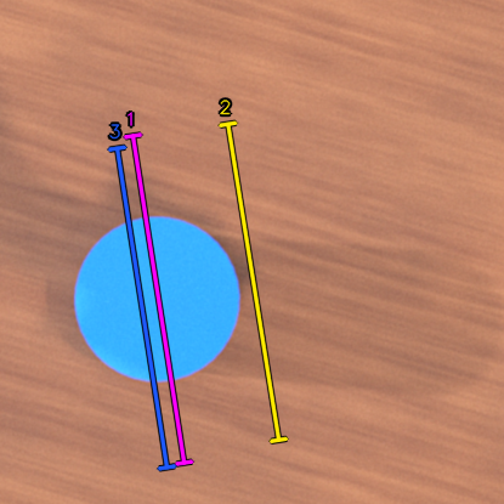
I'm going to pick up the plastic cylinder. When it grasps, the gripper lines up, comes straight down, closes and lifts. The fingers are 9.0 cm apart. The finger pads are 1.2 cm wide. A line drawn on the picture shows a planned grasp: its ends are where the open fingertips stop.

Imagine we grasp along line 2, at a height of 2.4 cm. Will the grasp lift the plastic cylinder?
No.
